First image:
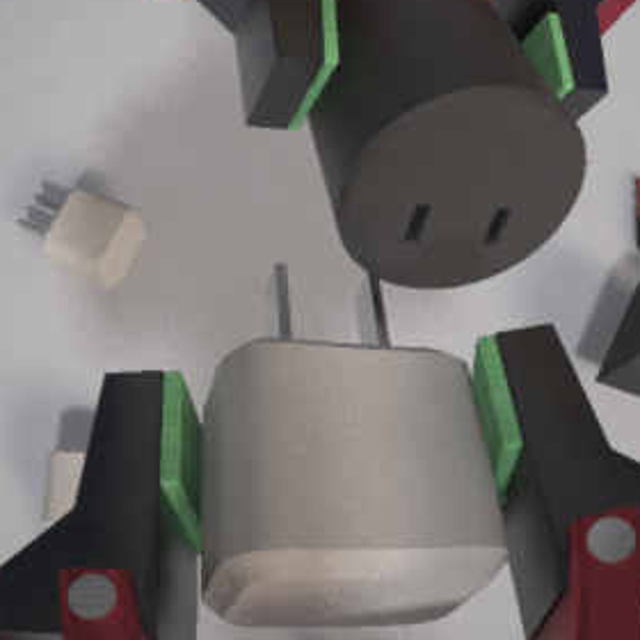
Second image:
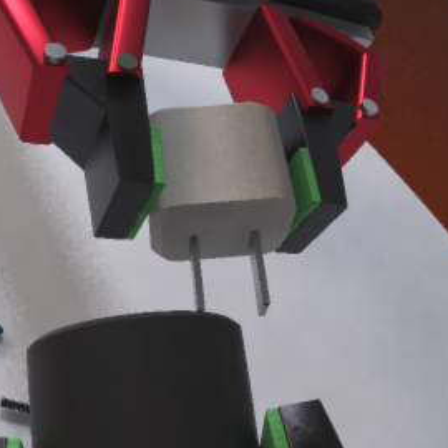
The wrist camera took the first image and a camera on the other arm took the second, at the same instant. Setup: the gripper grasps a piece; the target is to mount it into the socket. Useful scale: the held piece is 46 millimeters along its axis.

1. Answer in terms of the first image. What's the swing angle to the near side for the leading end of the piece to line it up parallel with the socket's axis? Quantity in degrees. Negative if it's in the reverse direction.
-3
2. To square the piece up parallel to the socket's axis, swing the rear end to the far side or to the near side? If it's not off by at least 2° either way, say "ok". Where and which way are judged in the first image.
near side
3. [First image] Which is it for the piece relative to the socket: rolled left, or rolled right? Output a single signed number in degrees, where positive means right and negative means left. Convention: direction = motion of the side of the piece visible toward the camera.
1
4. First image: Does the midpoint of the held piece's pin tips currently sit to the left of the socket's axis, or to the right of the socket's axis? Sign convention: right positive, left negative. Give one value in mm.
-20
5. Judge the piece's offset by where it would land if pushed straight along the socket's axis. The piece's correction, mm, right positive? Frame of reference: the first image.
20 mm
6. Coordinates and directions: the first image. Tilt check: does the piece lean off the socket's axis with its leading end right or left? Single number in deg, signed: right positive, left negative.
6
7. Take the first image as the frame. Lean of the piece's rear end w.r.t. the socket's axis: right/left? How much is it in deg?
left, 6°
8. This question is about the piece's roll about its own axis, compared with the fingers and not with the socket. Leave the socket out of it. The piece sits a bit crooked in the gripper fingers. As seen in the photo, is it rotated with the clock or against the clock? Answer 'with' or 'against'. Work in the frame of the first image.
with
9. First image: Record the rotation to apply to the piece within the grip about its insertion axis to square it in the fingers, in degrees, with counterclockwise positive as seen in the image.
+19°
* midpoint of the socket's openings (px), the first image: (457, 226)
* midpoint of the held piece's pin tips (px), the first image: (321, 280)
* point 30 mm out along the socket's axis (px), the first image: (527, 391)
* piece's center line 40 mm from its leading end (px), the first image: (350, 559)
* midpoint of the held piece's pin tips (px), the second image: (232, 314)
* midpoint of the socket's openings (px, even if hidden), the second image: (134, 346)
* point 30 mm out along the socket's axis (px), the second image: (117, 199)
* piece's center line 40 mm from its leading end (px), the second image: (209, 148)
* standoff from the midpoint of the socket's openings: 5 mm
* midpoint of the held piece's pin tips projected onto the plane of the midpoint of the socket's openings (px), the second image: (237, 340)
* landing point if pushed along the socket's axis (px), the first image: (315, 253)
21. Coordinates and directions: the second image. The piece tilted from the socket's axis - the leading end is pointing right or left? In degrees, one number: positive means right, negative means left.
-3
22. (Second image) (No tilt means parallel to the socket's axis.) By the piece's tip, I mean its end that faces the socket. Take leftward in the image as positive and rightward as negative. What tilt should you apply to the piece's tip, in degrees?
-3°
